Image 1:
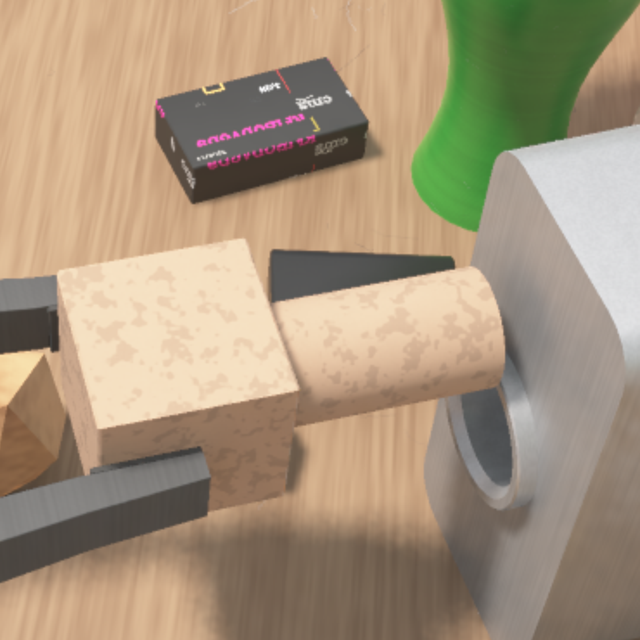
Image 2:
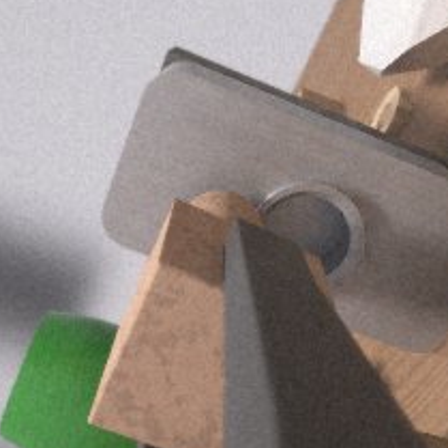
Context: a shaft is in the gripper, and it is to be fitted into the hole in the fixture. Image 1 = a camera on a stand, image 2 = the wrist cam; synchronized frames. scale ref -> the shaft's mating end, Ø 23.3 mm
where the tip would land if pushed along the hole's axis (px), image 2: [220, 227]
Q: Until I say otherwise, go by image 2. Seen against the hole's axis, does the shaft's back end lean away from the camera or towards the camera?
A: away
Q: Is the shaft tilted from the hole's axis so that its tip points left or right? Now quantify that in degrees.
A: right, 1°
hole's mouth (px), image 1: [478, 423]
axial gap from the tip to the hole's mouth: 2 mm
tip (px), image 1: [480, 327]
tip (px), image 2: [220, 229]
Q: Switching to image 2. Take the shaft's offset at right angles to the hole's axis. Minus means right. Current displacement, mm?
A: 24 mm
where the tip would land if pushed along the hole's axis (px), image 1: [488, 325]
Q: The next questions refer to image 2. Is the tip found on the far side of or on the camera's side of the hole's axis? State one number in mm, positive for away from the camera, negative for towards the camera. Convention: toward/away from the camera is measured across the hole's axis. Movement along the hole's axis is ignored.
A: -9
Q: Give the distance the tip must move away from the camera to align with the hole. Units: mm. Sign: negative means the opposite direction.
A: 9
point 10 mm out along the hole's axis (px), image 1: [432, 435]
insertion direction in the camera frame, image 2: [-0.02, -0.30, 0.95]
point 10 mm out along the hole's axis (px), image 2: [310, 253]
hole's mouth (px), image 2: [306, 241]
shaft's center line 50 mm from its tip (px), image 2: [216, 309]
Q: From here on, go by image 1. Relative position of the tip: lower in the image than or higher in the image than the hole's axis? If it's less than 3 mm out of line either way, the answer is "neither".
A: higher
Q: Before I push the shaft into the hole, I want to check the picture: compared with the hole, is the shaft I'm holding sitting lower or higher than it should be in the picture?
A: higher
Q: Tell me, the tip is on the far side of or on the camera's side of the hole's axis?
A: camera's side
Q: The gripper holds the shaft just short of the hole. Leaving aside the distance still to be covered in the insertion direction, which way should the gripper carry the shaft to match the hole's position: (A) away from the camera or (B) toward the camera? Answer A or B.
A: A
